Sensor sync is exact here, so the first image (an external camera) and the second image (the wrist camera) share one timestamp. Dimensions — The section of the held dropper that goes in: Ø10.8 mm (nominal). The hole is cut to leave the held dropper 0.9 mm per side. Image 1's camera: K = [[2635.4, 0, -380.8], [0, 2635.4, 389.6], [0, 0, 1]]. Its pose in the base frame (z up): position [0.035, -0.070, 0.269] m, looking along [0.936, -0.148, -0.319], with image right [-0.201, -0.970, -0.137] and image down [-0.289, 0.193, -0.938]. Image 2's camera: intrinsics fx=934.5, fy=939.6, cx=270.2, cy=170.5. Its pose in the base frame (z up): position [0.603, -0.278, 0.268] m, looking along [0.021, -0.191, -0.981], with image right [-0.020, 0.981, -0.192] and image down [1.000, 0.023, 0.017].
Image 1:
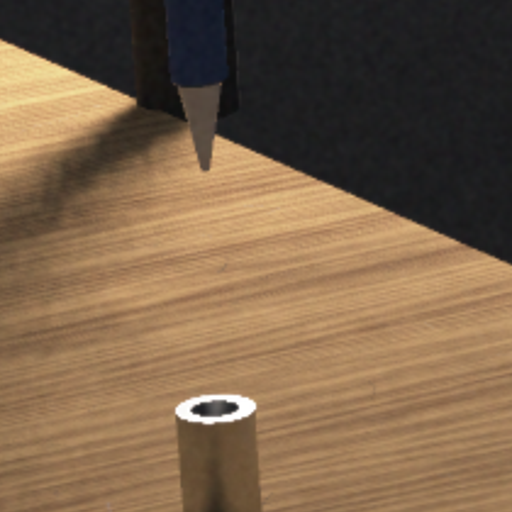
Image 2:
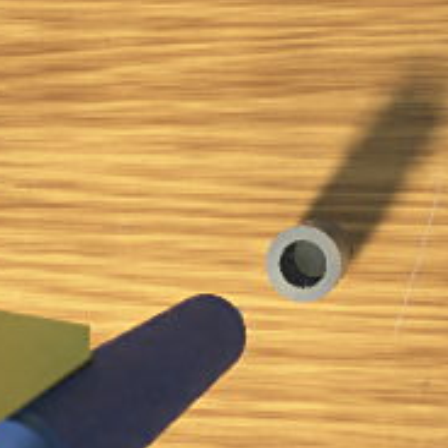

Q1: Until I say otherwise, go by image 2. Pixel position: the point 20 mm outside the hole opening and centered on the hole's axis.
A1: (289, 273)
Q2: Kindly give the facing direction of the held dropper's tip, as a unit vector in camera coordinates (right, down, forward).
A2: [0.19, -0.02, 0.98]
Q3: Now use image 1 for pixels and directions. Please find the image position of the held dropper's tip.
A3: (205, 170)
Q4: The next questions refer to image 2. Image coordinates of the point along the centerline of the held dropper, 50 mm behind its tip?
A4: (159, 369)
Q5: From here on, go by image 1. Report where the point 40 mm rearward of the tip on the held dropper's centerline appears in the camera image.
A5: (194, 12)
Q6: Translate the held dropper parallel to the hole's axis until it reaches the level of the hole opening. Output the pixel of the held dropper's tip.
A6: (221, 403)
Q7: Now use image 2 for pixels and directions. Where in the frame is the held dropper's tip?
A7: (238, 311)
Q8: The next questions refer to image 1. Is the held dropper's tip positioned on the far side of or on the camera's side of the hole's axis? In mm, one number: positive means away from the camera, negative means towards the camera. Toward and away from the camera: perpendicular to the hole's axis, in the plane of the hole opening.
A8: 3.1
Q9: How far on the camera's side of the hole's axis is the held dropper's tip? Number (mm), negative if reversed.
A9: -3.1
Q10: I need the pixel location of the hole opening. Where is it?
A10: (215, 408)
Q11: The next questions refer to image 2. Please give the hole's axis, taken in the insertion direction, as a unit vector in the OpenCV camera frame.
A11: [0.19, -0.02, 0.98]
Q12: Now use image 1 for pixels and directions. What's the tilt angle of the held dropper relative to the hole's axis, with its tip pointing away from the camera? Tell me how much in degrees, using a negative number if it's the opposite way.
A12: 0
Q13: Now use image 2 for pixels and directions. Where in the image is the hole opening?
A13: (302, 264)
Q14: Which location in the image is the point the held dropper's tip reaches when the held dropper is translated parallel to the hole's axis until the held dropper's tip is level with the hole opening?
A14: (292, 272)
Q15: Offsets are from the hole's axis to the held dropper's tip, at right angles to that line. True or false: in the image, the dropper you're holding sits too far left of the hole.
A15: True
